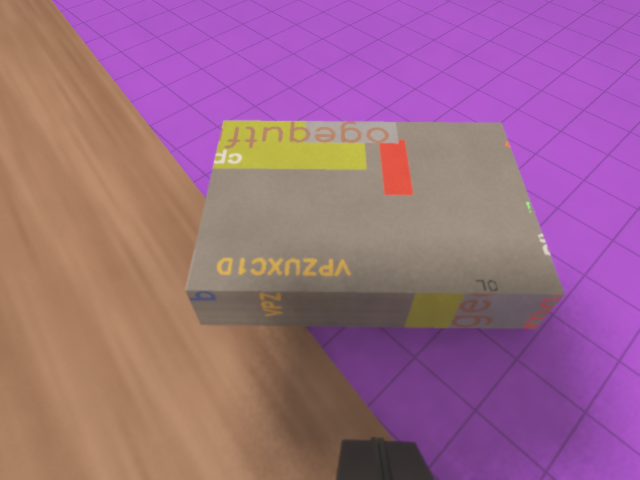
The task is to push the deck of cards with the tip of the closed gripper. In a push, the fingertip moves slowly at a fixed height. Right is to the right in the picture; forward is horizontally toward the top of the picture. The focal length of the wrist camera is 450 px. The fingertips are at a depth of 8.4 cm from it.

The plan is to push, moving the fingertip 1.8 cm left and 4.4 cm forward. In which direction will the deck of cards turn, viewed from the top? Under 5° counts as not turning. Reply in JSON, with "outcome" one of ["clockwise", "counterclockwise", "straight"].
{"outcome": "clockwise"}

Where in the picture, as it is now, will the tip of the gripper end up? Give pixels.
[287, 260]

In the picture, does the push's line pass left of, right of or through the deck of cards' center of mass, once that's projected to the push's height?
Left of it

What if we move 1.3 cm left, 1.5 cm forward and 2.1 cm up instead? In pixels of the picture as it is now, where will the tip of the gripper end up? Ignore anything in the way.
[305, 331]

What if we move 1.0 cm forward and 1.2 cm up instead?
[378, 381]
